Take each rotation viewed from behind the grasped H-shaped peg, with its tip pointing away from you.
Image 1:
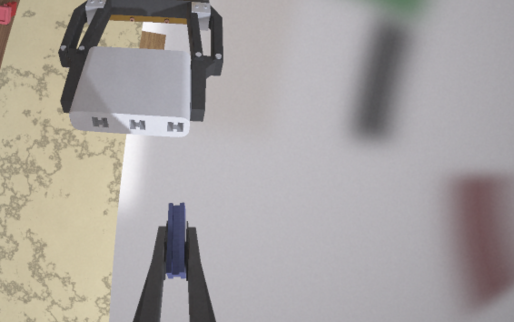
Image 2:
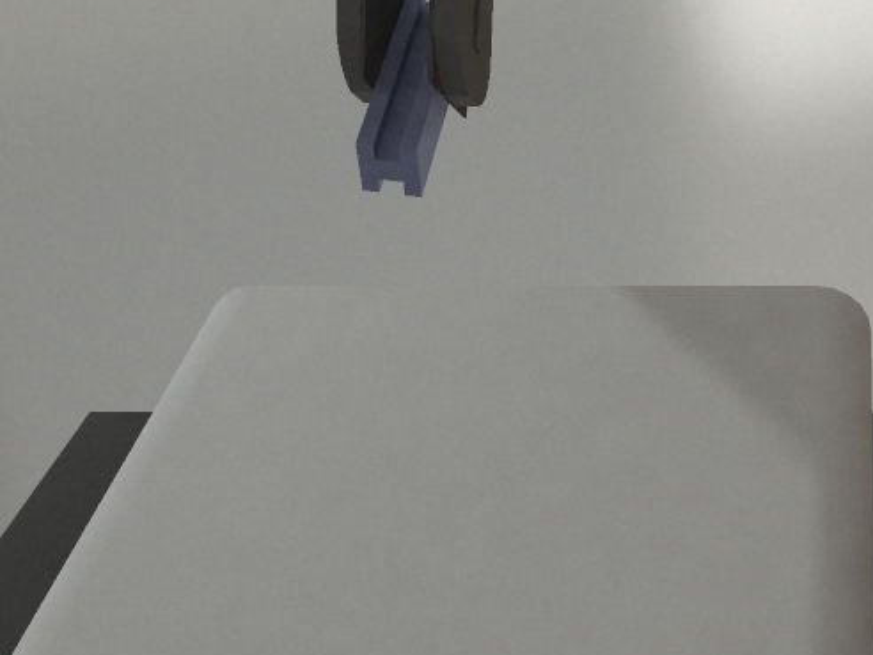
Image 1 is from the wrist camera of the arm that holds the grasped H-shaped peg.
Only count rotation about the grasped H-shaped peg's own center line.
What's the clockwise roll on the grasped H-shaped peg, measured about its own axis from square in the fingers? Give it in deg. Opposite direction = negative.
-7
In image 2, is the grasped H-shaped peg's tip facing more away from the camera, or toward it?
toward
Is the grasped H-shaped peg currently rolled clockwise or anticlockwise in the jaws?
anticlockwise
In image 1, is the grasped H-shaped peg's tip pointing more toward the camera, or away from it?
away
